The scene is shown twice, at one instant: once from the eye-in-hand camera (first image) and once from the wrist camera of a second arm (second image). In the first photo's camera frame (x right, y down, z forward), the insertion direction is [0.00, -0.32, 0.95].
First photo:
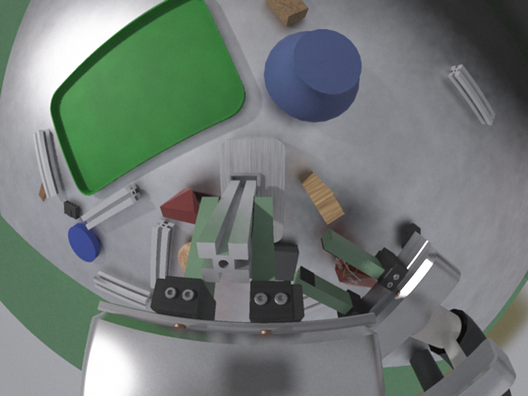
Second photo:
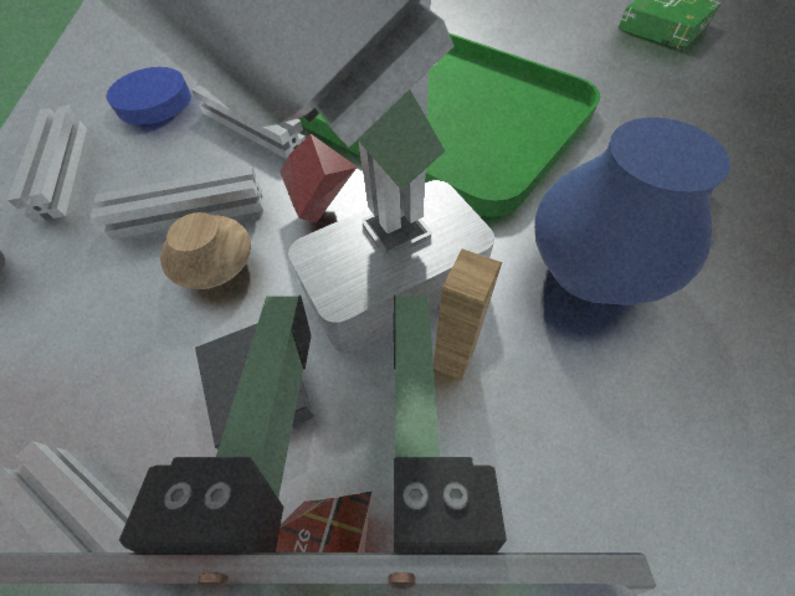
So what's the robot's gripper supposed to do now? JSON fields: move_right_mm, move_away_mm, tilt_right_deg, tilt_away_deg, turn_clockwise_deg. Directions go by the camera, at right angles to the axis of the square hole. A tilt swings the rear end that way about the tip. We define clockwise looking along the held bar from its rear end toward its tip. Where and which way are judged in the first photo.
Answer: {"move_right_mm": 0.0, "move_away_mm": 0.0, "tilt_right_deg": 0, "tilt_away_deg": 0, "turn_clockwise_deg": 0}
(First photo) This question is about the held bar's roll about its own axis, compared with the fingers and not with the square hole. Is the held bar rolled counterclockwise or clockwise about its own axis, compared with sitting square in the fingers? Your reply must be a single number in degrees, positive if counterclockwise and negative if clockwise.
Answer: 0
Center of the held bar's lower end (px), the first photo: [243, 192]
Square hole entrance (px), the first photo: [244, 189]
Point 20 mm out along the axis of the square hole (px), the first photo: [242, 196]
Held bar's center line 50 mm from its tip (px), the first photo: [236, 218]
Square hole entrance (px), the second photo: [396, 226]
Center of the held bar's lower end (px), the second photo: [395, 212]
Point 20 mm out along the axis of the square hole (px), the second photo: [394, 197]
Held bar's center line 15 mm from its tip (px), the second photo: [394, 188]
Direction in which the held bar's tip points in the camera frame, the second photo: [0.03, 0.52, 0.85]
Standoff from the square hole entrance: 10.2 mm
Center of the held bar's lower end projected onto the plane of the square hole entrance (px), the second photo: [396, 226]
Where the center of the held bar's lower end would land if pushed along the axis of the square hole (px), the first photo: [244, 189]
